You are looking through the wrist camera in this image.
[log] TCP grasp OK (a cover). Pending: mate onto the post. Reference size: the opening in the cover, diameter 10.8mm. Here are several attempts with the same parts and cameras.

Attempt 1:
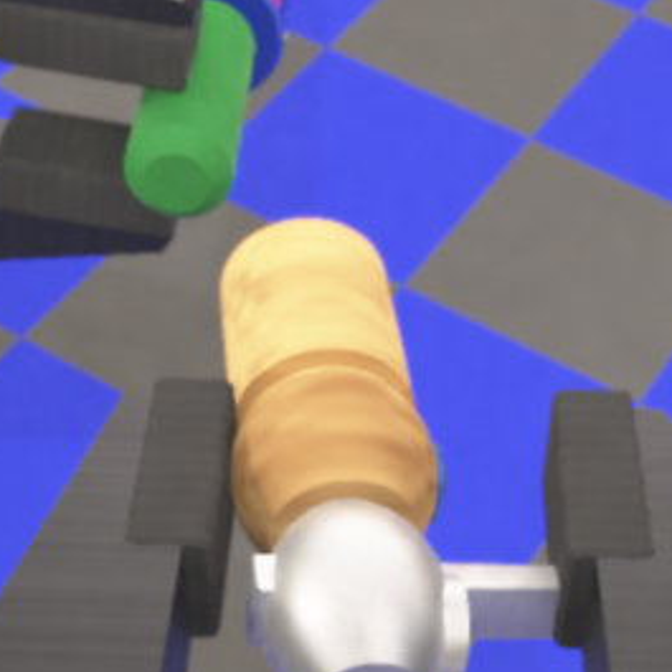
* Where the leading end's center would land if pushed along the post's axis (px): [308, 238]

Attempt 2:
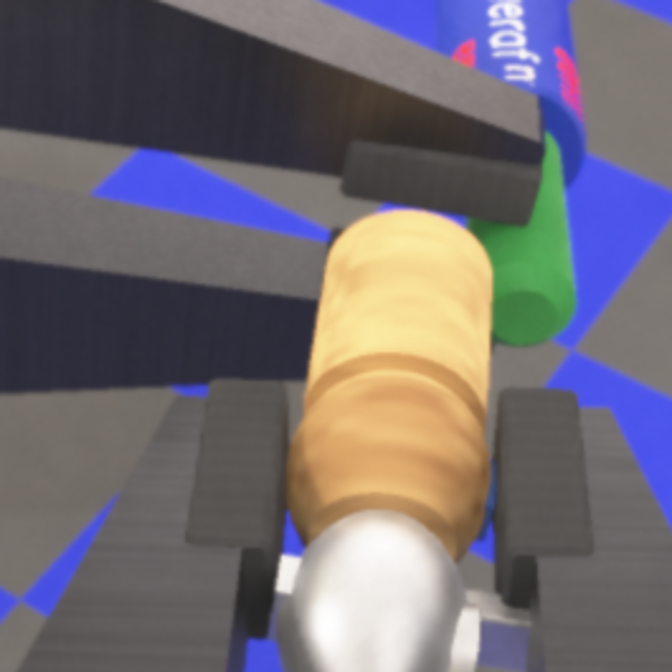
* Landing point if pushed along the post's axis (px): [409, 272]

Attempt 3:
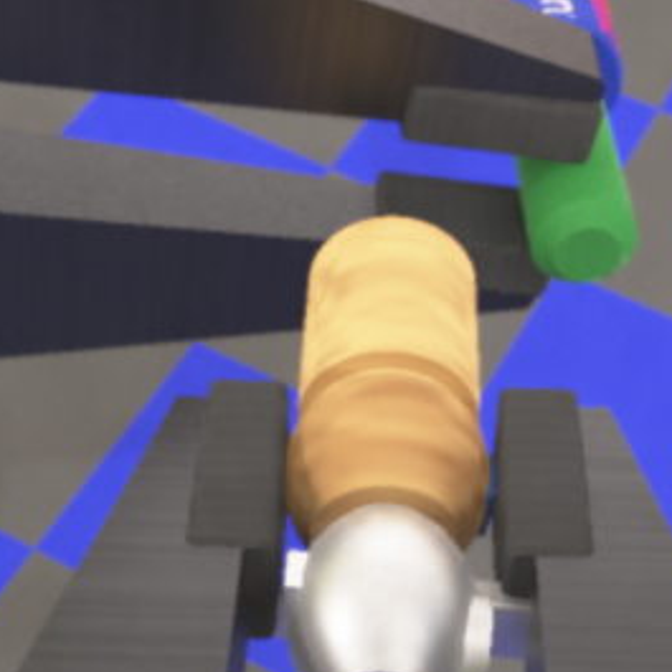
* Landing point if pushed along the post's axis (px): [389, 251]

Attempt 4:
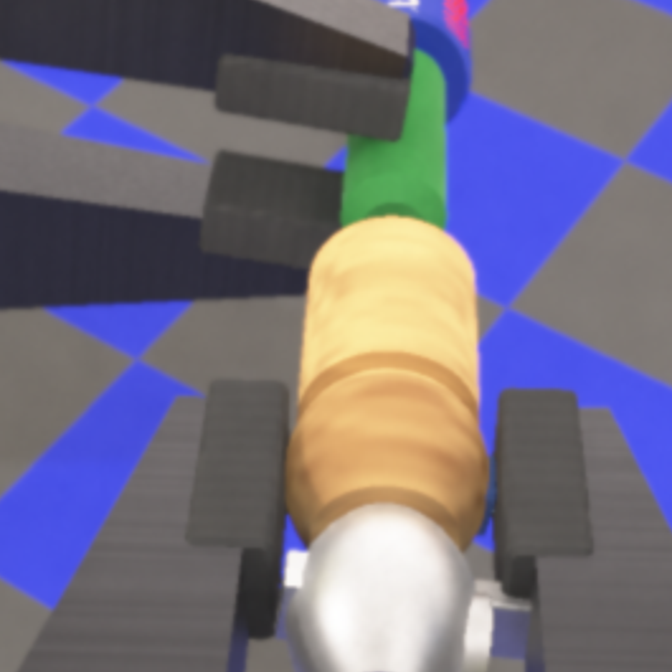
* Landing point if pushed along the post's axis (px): [393, 230]
